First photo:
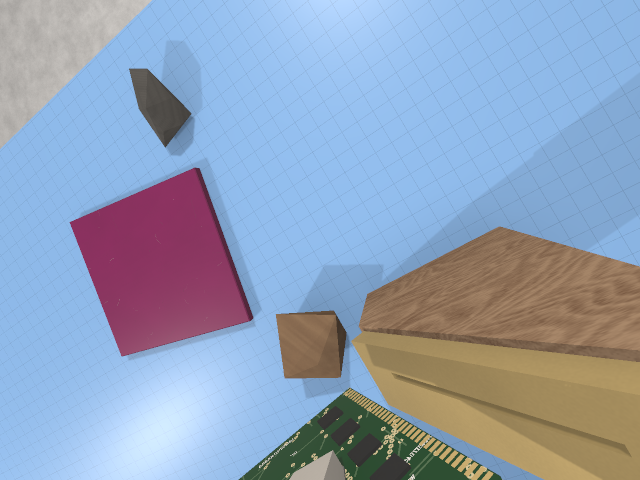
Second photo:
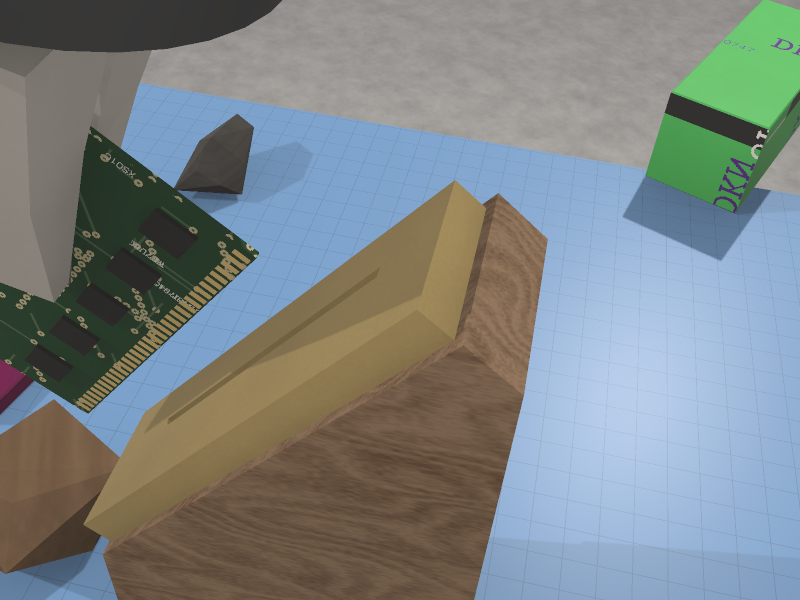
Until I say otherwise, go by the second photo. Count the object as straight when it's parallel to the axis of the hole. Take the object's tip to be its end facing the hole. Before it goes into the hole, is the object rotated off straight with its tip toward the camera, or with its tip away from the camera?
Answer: It's rotated with its tip toward the camera.
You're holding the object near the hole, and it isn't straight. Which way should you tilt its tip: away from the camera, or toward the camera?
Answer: away
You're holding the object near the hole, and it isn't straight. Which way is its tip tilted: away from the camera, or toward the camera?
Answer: toward
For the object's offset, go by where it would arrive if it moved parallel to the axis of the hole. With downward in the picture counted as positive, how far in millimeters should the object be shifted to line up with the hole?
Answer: -8.9 mm
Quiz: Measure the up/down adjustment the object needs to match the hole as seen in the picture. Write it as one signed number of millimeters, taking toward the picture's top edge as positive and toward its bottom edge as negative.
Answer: +8.9 mm
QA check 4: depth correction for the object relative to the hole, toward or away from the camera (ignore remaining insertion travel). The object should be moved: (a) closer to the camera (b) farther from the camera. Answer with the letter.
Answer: a
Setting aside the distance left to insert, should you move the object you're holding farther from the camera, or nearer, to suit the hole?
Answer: Nearer
